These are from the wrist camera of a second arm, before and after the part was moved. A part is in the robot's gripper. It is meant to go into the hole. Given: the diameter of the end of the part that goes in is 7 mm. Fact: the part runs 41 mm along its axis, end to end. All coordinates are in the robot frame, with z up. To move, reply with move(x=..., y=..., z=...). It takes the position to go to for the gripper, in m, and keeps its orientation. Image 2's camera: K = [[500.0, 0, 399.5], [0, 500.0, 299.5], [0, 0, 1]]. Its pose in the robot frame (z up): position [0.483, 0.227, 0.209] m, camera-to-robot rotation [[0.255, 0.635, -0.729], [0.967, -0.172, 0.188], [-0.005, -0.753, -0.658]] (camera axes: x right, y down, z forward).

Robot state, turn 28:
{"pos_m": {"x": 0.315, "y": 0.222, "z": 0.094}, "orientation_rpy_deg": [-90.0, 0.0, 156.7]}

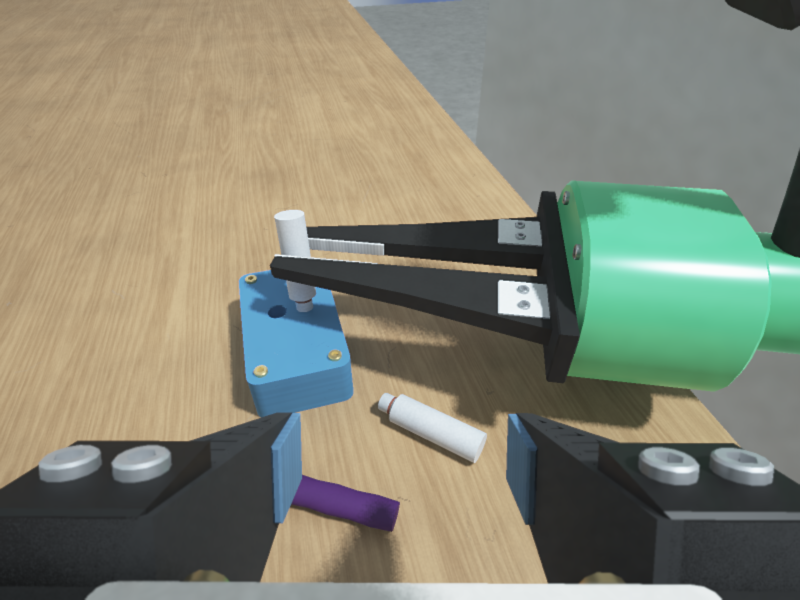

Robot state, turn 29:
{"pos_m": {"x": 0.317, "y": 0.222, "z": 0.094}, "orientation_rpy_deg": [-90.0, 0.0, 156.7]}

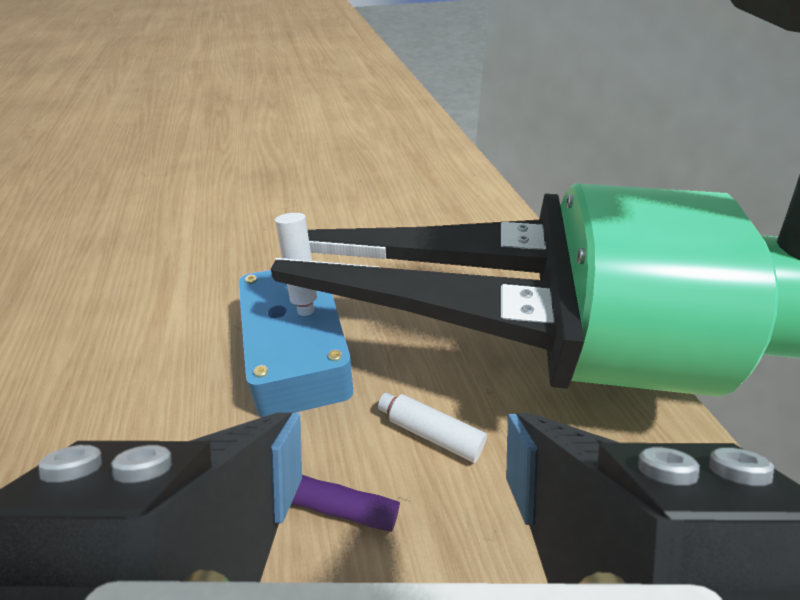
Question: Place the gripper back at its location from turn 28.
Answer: move(x=0.315, y=0.222, z=0.094)

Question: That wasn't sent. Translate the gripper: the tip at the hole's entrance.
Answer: move(x=0.313, y=0.210, z=0.093)
